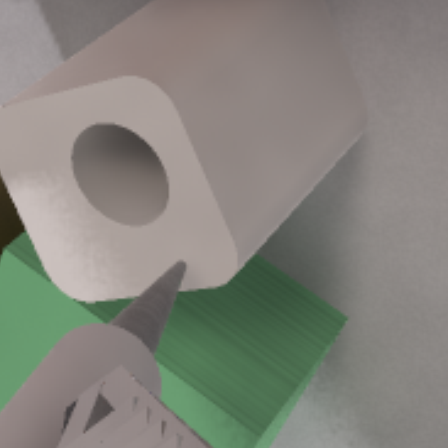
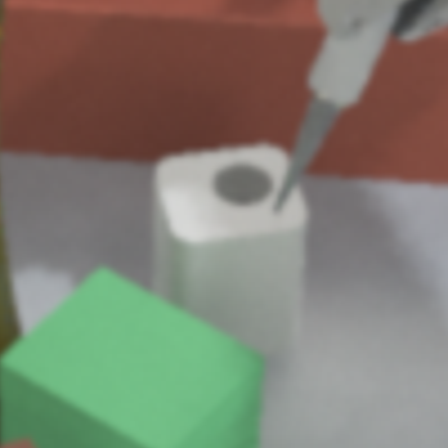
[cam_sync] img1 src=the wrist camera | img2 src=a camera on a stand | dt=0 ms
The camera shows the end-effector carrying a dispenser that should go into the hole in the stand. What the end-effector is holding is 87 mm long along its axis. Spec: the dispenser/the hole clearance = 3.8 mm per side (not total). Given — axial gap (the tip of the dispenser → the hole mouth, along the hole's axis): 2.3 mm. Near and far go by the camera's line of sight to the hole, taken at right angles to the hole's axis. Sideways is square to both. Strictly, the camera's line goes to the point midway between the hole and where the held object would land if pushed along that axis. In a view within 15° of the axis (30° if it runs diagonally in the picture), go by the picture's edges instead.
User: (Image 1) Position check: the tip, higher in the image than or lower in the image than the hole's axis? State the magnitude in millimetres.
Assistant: lower, 14.7 mm
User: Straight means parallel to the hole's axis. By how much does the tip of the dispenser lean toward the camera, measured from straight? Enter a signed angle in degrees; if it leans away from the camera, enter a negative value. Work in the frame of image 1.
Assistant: -23°
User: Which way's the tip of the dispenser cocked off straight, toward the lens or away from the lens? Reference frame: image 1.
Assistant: Away
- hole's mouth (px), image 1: [119, 175]
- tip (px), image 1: [180, 266]
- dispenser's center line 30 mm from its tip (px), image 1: [122, 352]
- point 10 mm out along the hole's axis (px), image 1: [78, 210]
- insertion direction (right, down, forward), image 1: [0.50, -0.38, 0.78]
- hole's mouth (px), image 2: [242, 184]
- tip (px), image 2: [276, 211]
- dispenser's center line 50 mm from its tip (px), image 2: [351, 48]
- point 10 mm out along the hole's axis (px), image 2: [244, 155]
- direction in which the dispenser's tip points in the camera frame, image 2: [-0.36, 0.83, 0.42]
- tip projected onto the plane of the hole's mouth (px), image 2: [275, 218]
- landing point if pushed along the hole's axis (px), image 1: [189, 257]
